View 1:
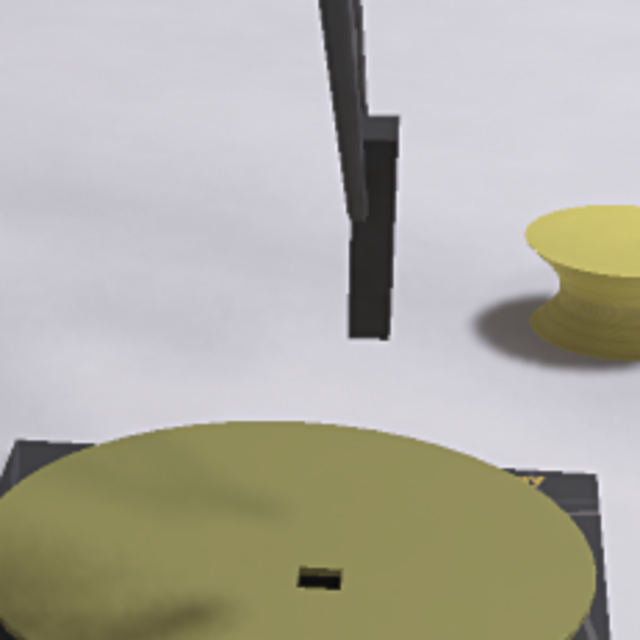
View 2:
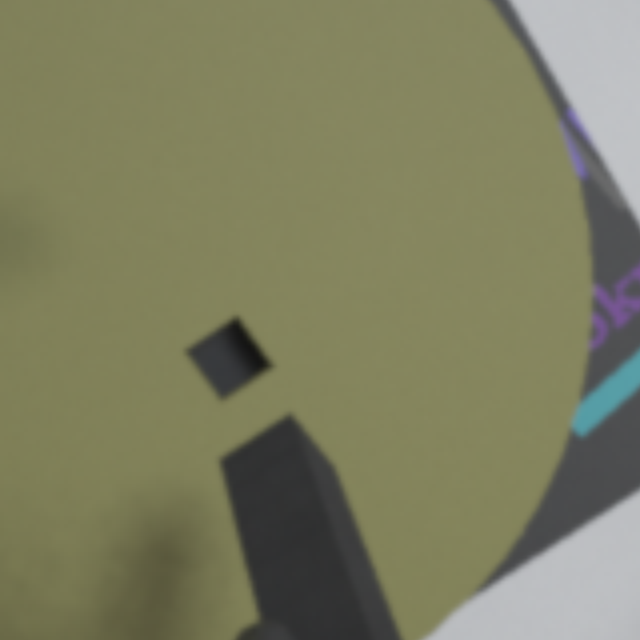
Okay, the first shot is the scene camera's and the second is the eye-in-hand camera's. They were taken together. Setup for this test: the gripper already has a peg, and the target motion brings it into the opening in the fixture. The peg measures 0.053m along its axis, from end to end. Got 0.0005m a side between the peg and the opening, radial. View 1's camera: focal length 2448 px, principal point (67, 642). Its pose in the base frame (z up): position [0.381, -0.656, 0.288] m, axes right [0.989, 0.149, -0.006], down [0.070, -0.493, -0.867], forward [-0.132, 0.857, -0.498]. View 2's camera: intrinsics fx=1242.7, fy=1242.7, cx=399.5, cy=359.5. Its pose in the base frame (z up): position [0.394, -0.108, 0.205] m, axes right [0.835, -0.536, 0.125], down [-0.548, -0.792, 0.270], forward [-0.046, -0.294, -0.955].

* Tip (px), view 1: (369, 327)
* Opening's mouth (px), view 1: (319, 578)
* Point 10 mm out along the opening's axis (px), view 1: (321, 540)
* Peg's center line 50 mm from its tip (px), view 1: (376, 137)
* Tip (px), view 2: (277, 461)
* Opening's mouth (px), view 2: (229, 359)
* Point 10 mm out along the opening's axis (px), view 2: (228, 377)
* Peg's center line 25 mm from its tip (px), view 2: (327, 616)
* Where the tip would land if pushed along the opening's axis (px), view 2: (264, 321)
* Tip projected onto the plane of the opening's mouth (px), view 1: (354, 576)
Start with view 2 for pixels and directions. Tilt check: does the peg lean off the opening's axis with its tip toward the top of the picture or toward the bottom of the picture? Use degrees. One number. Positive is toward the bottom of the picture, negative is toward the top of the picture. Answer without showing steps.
-14.6
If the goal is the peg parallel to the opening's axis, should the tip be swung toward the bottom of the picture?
Yes
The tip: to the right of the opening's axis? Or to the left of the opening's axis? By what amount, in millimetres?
Right, 6 mm
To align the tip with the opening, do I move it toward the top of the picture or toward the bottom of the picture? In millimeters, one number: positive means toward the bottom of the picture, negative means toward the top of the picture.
6
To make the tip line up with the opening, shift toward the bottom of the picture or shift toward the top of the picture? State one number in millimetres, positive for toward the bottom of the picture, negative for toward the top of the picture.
6
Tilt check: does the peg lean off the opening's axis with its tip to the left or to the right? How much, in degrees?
Left, 8.4°
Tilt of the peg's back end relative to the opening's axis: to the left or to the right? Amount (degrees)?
Right, 8.4°
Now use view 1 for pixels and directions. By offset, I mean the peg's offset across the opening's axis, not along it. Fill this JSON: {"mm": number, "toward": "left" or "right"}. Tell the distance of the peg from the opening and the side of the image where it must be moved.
{"mm": 8, "toward": "left"}
